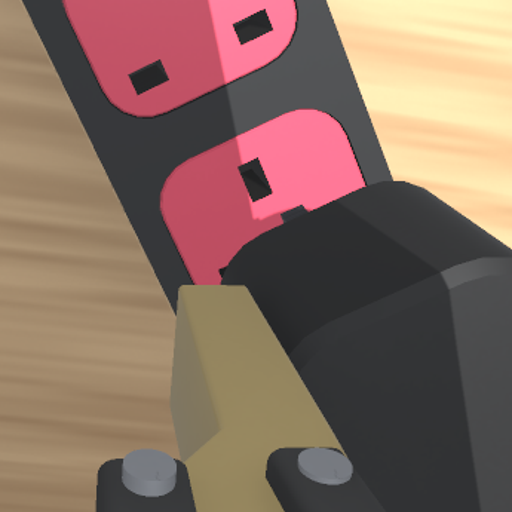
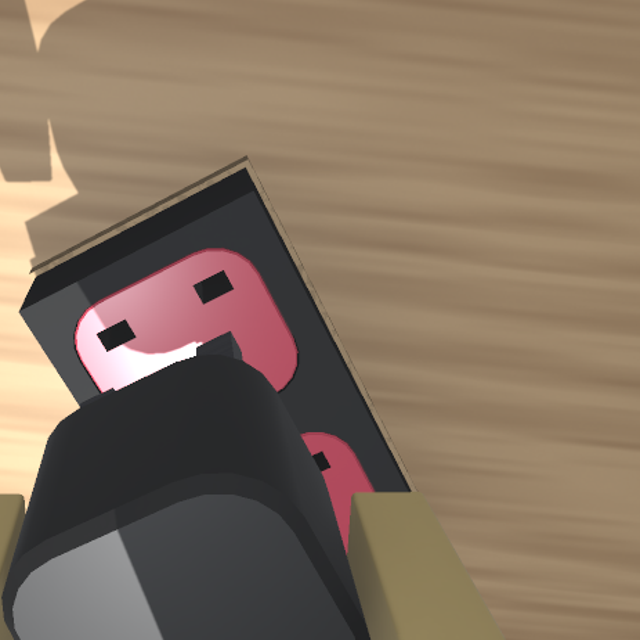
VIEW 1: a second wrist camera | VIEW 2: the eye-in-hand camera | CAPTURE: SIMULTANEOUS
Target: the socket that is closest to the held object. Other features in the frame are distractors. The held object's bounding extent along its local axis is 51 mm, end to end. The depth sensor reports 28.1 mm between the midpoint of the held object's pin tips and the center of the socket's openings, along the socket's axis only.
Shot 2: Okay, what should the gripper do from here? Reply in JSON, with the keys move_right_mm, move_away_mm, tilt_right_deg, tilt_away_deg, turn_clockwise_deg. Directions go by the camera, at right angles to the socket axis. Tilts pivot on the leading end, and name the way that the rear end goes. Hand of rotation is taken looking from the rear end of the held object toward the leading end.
{"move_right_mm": 0.1, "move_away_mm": -0.1, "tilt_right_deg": 0, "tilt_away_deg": 0, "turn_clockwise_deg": 0}
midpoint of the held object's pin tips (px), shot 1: [313, 263]
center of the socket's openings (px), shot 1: [268, 211]
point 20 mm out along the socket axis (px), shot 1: [298, 247]
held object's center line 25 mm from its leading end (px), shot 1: [366, 328]
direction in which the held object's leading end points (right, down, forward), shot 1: [-0.06, -0.31, 0.95]
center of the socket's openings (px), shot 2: [186, 350]
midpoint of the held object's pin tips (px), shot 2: [186, 420]
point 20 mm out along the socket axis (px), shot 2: [187, 397]
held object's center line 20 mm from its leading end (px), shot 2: [187, 487]
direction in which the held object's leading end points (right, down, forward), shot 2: [0.01, -0.35, 0.94]
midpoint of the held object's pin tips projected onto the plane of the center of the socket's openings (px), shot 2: [186, 350]
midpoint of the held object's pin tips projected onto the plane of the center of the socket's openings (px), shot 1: [269, 210]
